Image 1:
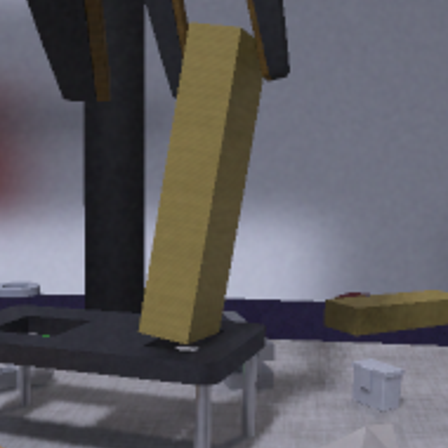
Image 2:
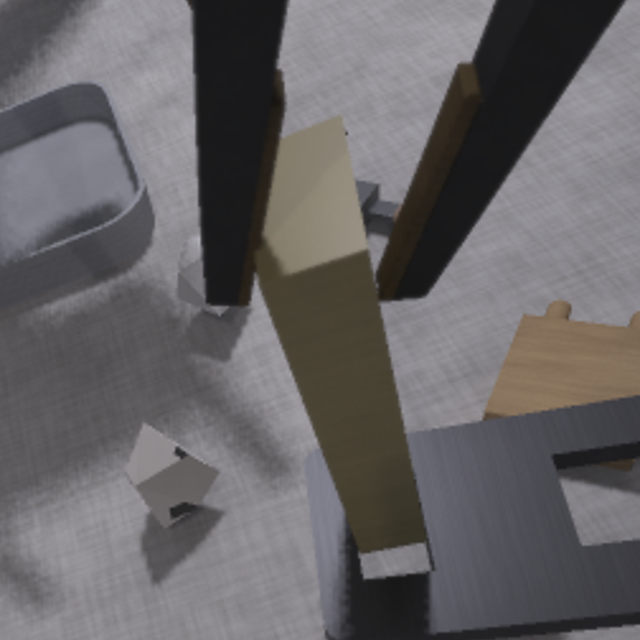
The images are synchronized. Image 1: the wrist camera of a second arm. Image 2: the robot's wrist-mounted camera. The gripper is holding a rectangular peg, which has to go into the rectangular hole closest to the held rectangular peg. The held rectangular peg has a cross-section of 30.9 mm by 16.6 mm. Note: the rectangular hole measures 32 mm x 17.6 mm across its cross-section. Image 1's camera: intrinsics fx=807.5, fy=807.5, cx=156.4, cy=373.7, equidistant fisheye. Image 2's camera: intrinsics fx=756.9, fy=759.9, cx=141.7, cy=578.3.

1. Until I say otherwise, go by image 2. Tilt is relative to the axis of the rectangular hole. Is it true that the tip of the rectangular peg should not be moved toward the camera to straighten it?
No
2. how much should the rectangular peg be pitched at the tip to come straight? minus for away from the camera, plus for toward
+6°
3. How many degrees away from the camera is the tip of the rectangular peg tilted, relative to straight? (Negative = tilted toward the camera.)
6°
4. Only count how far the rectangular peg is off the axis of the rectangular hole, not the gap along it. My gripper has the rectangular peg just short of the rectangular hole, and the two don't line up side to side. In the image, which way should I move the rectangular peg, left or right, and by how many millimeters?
Right, 1.3 mm
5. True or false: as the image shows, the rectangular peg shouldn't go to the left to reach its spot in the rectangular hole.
True
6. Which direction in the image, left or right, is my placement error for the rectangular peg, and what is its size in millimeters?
Left, 1.3 mm
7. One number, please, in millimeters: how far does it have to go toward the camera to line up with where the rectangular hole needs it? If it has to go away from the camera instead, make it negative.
+6.2 mm
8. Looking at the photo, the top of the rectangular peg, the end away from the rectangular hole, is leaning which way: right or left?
left
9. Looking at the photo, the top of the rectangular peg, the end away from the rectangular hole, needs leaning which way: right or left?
right
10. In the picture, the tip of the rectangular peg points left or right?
right
